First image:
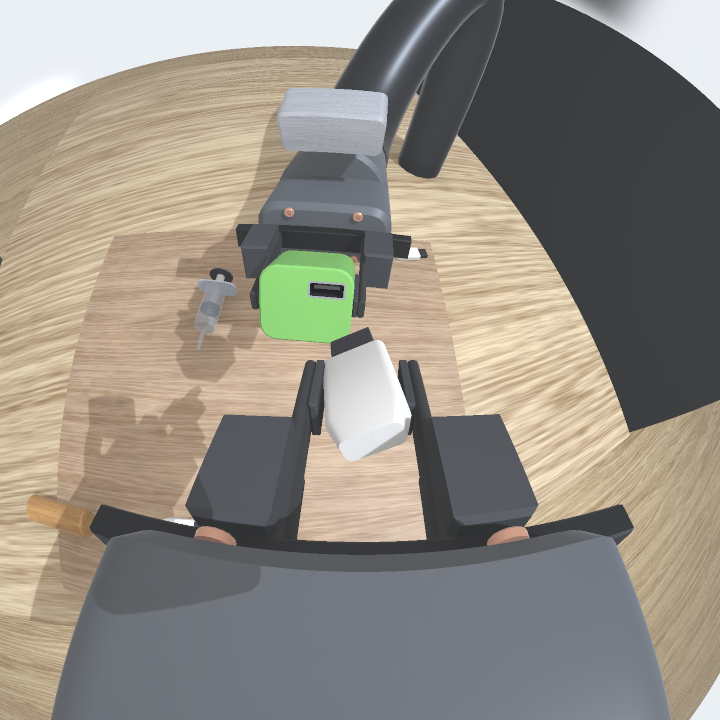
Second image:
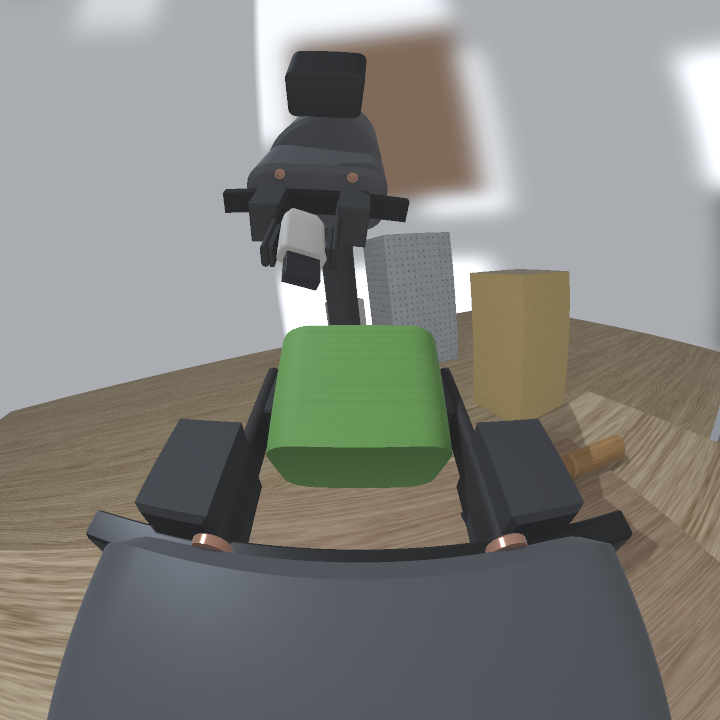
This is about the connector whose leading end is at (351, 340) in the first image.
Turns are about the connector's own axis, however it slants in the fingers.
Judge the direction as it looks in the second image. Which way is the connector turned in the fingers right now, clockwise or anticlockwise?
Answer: Clockwise

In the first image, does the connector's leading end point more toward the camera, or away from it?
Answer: Away

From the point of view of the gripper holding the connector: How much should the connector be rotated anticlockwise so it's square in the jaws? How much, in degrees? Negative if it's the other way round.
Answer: -21
